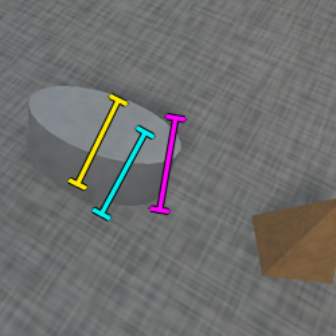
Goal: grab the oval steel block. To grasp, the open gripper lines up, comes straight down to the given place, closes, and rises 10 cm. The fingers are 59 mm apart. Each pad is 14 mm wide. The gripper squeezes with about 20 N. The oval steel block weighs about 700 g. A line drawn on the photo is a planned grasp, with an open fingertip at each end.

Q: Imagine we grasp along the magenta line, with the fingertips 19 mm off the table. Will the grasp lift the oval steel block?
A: No.
